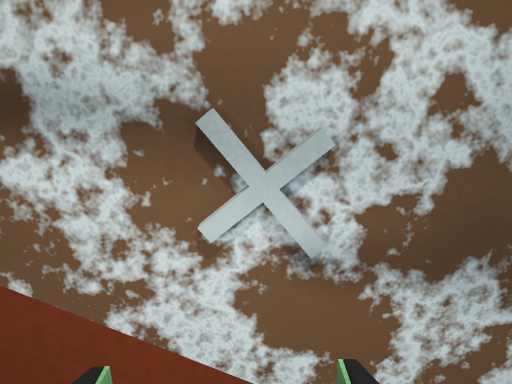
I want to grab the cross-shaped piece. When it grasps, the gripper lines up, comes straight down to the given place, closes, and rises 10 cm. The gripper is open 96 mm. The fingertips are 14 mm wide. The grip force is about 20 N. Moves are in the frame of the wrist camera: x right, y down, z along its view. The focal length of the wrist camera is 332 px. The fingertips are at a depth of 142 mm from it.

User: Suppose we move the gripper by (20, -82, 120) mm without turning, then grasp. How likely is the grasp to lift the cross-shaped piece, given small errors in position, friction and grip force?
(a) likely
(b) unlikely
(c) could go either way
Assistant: c

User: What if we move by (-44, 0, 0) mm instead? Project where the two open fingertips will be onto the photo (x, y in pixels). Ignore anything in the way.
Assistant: (8, 379) and (233, 372)
